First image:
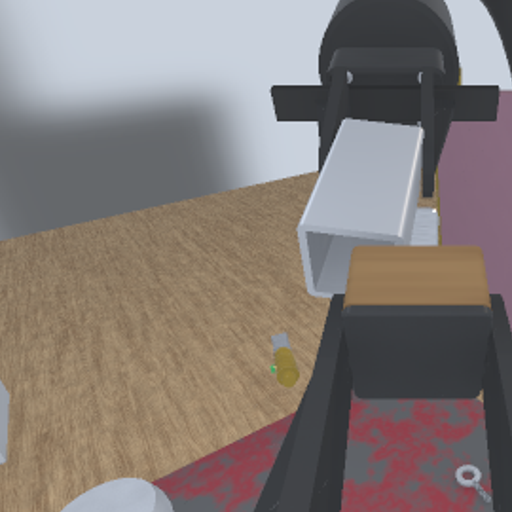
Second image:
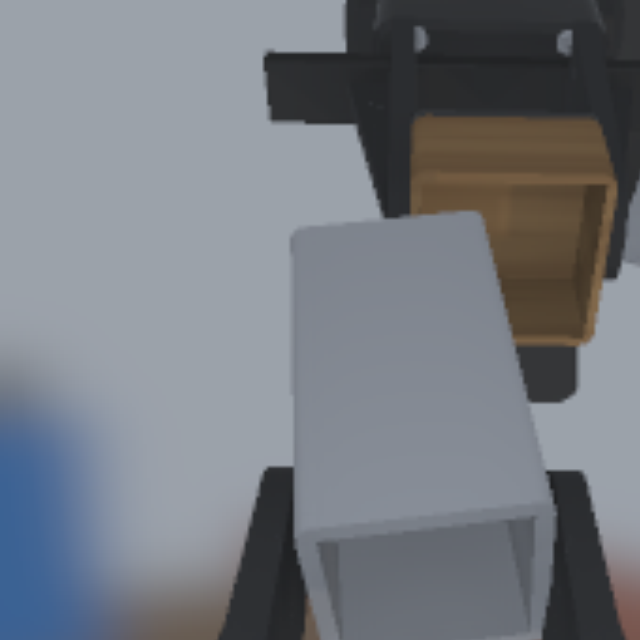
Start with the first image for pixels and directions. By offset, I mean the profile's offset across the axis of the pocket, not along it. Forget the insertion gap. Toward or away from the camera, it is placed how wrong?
Too far away from the camera
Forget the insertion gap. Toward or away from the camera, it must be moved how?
Toward the camera
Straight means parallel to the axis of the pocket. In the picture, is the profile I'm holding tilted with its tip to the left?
Yes
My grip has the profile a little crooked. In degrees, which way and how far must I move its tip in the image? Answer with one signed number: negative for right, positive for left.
-6°
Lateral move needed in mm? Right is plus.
19 mm
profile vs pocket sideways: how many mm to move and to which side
19 mm, right
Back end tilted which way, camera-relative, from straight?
Toward the camera.
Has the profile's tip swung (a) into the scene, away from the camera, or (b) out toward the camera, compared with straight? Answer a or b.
a
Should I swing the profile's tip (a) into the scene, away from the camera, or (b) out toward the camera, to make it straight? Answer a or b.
b
